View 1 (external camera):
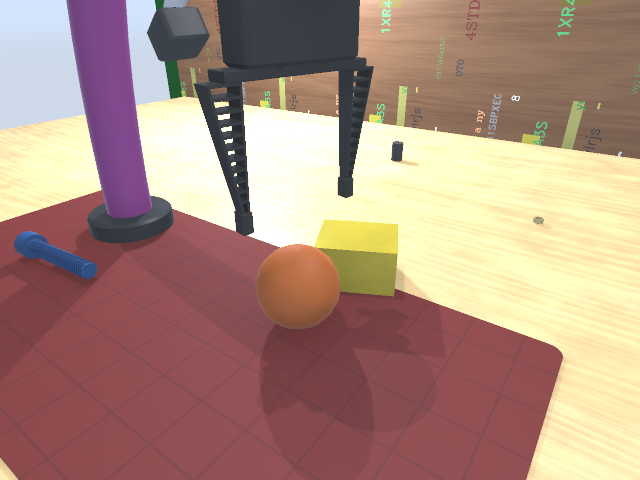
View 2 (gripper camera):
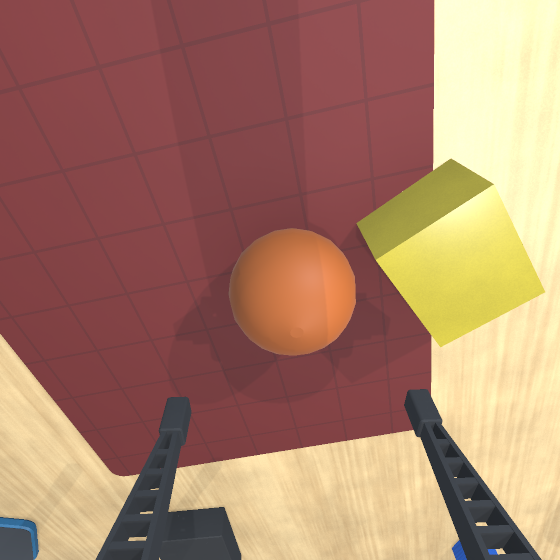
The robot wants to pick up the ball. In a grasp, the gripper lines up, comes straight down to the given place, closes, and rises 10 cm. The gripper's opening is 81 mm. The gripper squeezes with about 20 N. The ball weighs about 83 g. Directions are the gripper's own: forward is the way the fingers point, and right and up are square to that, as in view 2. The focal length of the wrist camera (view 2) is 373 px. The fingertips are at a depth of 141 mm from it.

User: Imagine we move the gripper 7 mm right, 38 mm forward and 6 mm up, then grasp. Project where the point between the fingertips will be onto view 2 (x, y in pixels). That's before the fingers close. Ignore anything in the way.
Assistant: (306, 324)

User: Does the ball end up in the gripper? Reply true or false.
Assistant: false

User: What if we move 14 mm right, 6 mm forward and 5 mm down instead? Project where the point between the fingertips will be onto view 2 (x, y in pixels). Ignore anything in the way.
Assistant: (333, 395)

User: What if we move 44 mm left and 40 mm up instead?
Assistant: (163, 319)
